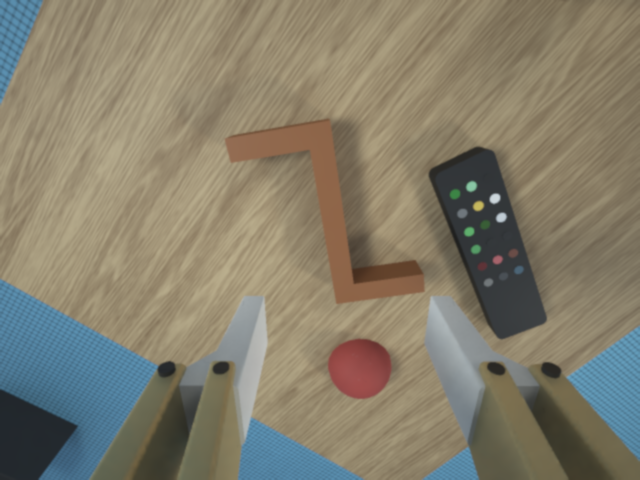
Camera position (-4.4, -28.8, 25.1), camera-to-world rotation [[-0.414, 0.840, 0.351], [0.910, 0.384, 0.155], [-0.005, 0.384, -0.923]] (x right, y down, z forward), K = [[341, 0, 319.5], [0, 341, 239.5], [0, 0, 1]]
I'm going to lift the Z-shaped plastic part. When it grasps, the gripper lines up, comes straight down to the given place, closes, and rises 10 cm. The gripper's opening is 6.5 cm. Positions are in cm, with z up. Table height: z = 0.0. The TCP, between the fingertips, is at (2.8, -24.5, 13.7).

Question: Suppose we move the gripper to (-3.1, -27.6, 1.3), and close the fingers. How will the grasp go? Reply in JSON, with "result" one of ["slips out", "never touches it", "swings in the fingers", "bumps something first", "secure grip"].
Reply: {"result": "bumps something first"}

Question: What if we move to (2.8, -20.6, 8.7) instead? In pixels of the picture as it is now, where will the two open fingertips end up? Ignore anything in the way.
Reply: (343, 289) and (460, 289)

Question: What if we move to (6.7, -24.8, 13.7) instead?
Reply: (226, 386) and (373, 386)

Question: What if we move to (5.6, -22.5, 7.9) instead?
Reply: (293, 310) and (402, 310)

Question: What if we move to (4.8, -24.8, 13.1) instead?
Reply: (243, 343) and (391, 343)

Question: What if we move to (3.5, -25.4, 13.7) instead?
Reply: (236, 327) and (396, 327)

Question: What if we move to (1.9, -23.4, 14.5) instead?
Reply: (296, 325) and (469, 325)

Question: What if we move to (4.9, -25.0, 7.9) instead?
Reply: (258, 285) and (370, 285)
